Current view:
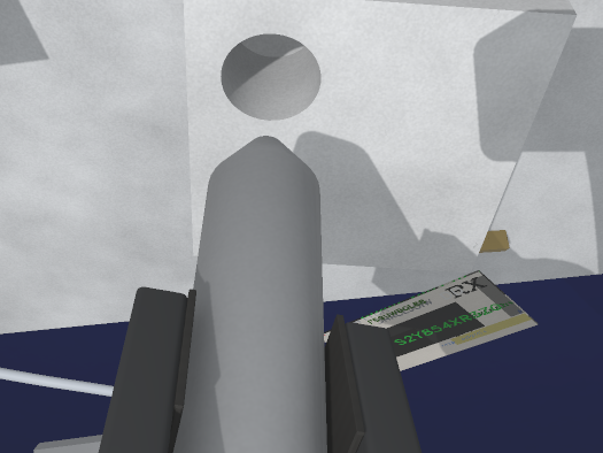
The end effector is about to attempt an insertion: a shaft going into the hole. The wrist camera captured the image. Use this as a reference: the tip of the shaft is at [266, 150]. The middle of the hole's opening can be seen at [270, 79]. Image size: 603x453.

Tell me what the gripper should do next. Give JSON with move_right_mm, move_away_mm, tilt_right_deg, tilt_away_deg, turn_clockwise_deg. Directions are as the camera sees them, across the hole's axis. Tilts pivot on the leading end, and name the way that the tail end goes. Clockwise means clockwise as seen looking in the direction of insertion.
{"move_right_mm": 0.1, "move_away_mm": 0.4, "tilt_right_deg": 0, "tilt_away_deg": 0, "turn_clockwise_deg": 0}
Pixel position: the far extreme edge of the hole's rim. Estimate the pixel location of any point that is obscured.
[268, 120]
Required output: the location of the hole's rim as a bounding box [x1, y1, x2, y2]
[221, 33, 321, 120]
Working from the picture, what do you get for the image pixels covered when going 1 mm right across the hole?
4.3
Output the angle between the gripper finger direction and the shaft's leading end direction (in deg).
14.3
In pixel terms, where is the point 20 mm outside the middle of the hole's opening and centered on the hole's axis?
[267, 131]
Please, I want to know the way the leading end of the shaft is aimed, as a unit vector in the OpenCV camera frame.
[0.03, -0.72, 0.69]
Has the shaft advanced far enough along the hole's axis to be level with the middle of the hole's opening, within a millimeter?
no
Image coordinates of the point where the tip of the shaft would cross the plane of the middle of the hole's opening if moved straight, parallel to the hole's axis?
[270, 78]
